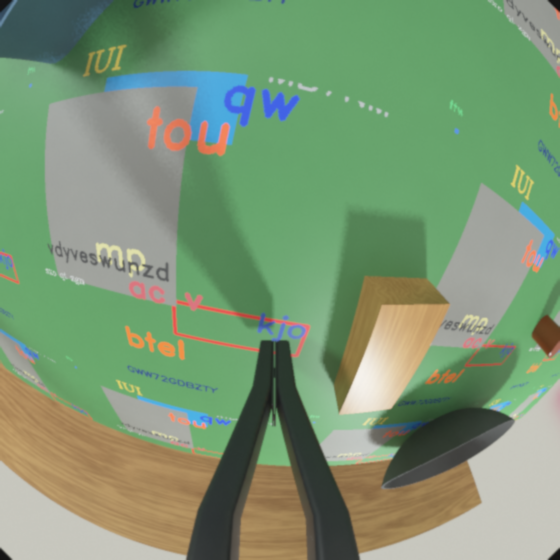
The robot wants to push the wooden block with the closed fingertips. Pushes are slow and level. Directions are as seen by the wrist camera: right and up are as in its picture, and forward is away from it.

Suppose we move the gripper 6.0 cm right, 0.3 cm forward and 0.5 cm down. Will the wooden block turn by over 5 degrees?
No.

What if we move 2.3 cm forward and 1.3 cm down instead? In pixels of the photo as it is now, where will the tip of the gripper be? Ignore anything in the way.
[275, 362]

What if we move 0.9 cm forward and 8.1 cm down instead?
[275, 459]

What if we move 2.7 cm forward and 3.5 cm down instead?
[275, 391]

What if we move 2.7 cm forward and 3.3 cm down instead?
[275, 388]

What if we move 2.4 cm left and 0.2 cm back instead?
[229, 354]
